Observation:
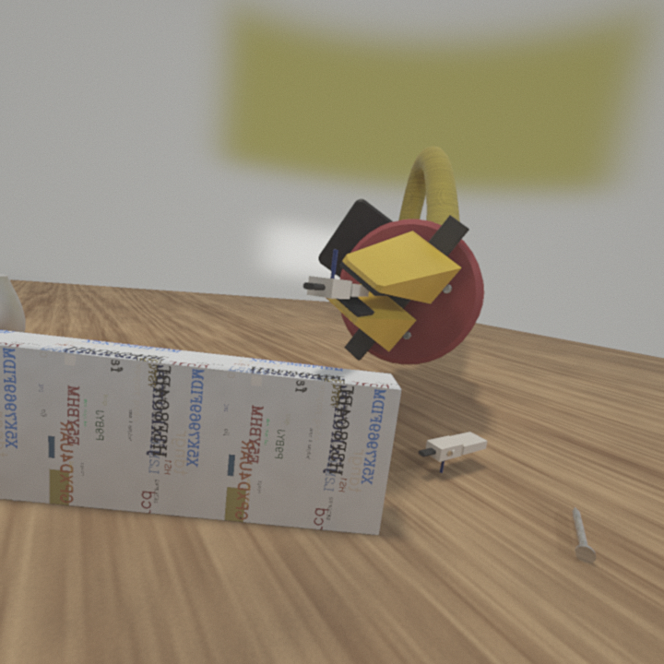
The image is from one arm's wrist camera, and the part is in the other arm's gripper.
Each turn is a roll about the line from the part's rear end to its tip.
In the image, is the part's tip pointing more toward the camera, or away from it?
toward
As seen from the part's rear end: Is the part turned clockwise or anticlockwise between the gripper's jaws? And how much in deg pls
clockwise, 31 deg
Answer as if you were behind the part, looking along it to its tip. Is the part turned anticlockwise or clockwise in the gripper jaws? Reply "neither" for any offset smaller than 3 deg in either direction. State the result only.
clockwise
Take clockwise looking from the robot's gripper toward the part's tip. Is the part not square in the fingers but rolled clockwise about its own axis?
yes
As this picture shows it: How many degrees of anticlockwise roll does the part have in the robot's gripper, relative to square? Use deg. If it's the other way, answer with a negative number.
31
